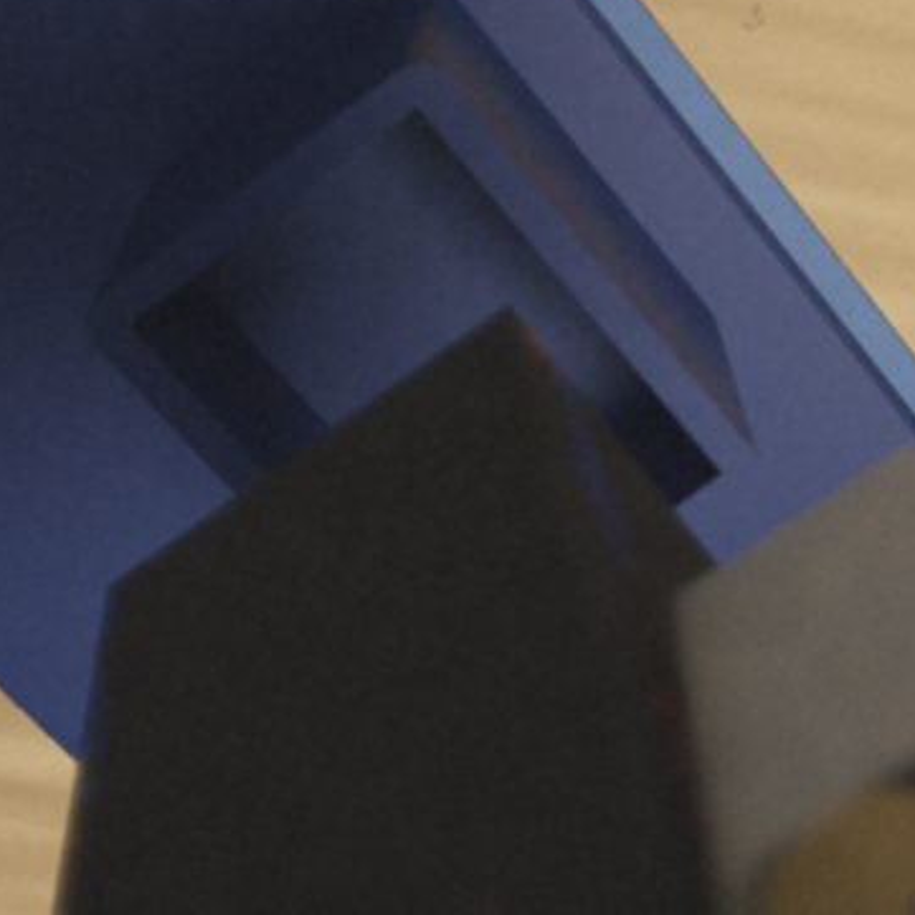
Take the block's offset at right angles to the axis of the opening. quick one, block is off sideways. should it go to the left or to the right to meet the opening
to the left
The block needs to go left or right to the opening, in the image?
Left
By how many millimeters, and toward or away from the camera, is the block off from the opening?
1 mm toward the camera.
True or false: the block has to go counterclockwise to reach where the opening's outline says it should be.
True.
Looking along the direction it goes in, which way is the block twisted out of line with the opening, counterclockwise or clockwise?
It's twisted 2° clockwise out of line.
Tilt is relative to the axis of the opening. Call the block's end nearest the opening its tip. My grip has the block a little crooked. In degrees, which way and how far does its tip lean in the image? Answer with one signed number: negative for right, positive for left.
5°
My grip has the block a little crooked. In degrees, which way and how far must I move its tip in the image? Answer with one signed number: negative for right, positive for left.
-5°
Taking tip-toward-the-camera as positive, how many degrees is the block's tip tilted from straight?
2 degrees
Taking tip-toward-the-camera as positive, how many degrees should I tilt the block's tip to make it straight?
-2 degrees
